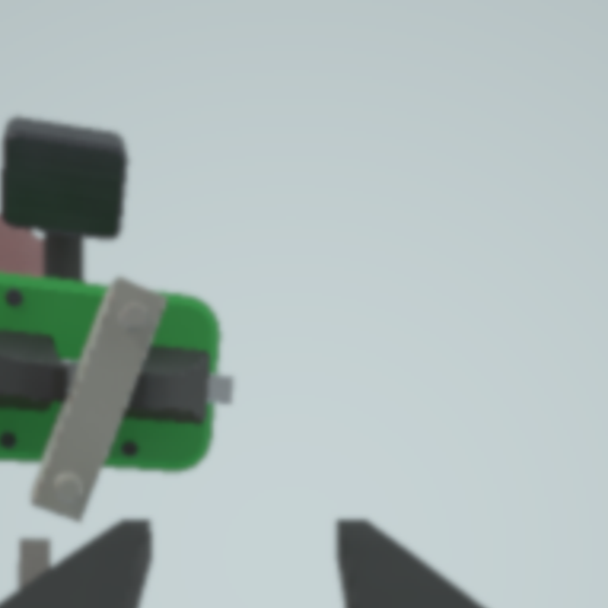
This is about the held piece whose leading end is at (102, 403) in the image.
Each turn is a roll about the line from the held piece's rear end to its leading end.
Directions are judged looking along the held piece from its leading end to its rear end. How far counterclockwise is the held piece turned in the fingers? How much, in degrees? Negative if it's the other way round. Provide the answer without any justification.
-17
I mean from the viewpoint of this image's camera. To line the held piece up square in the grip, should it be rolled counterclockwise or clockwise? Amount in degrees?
Counterclockwise, 17°
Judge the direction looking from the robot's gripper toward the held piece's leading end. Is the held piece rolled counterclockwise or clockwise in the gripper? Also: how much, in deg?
Counterclockwise, 17°
